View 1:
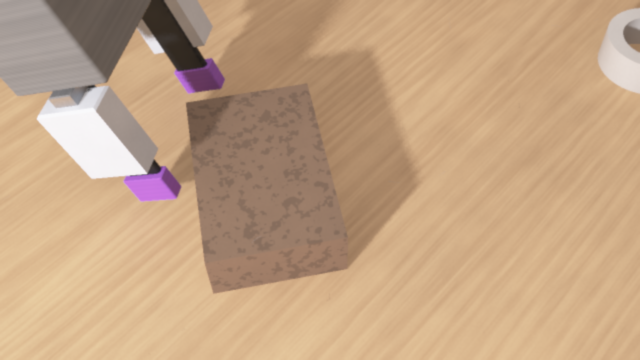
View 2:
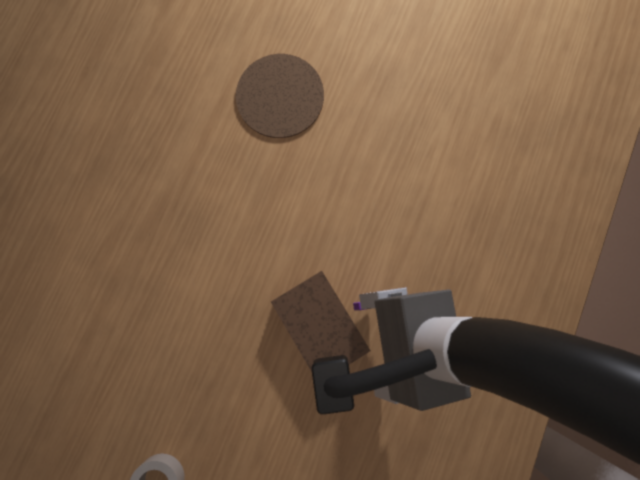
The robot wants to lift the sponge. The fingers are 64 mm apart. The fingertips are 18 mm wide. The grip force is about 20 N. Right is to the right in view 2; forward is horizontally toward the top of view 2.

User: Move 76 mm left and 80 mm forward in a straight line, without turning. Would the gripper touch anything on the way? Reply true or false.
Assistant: true
